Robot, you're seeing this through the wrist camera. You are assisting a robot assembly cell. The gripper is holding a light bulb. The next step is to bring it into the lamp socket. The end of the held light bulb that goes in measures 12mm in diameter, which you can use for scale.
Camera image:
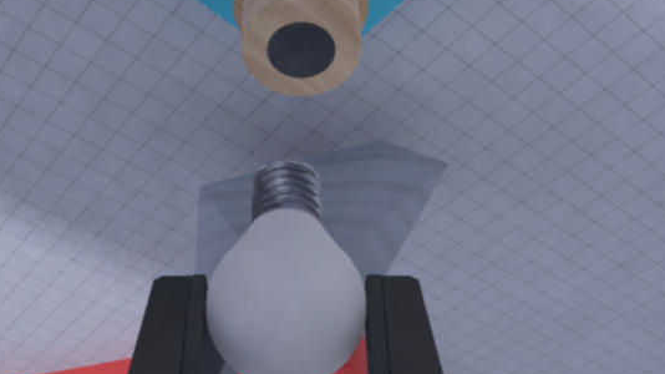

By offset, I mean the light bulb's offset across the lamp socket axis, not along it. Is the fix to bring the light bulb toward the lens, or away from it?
Toward the lens, 7 mm.
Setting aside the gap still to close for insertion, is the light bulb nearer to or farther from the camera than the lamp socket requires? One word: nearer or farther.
farther
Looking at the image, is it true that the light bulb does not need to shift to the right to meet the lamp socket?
No
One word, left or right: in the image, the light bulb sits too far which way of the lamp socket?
left
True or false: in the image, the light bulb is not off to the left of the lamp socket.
False
